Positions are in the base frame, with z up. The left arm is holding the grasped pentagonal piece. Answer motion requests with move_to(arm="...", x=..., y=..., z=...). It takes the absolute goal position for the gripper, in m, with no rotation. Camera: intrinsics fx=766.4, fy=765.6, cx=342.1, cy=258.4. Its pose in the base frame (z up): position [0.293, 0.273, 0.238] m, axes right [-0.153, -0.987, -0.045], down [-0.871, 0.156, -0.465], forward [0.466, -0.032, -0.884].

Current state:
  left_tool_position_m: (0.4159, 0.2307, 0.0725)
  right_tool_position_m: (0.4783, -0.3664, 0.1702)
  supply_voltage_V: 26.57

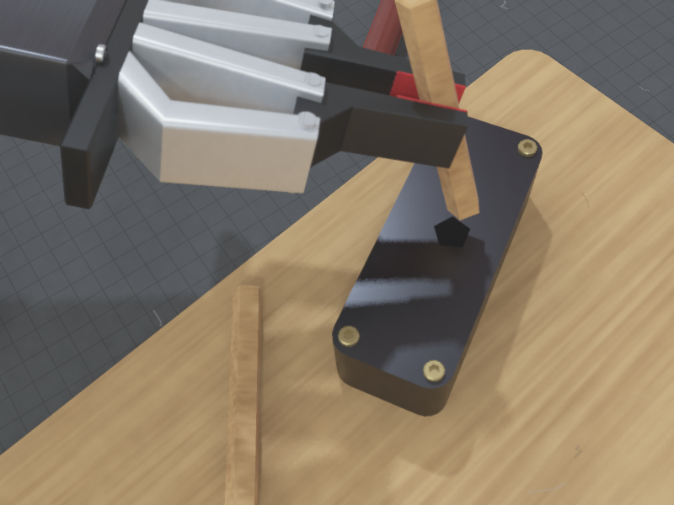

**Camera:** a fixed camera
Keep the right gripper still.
move_to(arm="right", x=0.4783, y=-0.3664, z=0.1702)
